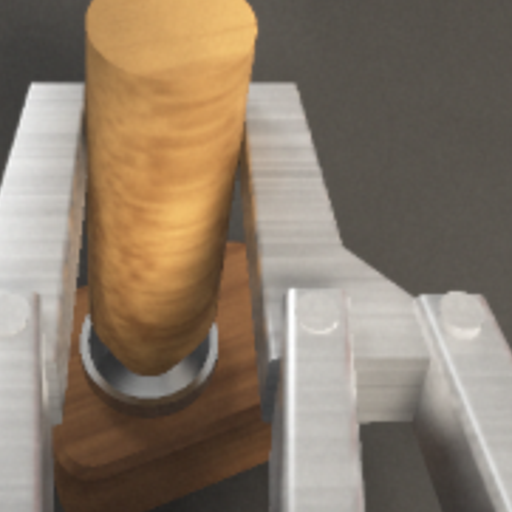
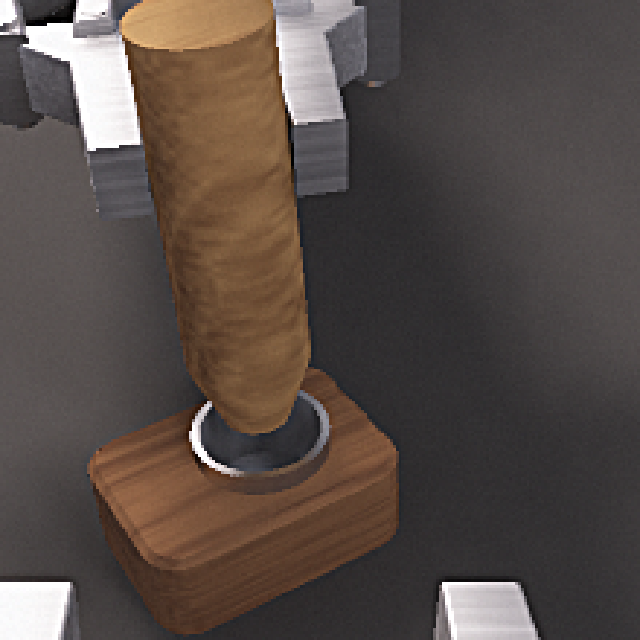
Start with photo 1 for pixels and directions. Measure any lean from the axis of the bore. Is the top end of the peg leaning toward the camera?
Yes

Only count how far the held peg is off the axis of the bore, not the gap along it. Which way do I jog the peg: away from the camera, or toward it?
away

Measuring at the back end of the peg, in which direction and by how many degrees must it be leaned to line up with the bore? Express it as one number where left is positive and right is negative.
+2°

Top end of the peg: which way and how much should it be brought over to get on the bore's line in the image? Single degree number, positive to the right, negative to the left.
-2°
